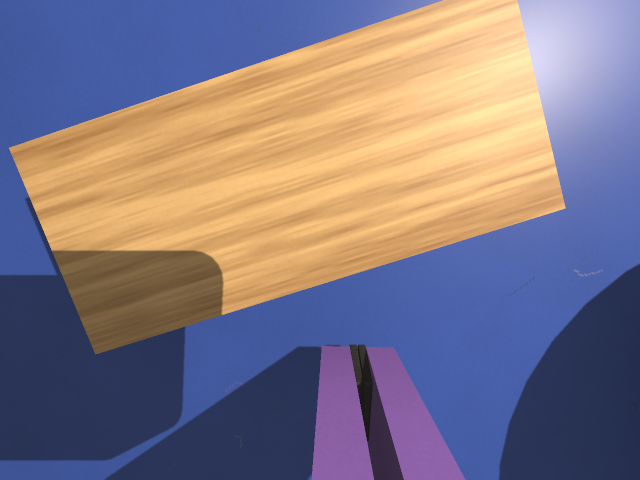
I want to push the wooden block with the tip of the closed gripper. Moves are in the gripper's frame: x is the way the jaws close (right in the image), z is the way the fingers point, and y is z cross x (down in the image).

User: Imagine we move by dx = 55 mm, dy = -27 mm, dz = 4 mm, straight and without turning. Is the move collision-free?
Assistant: Yes
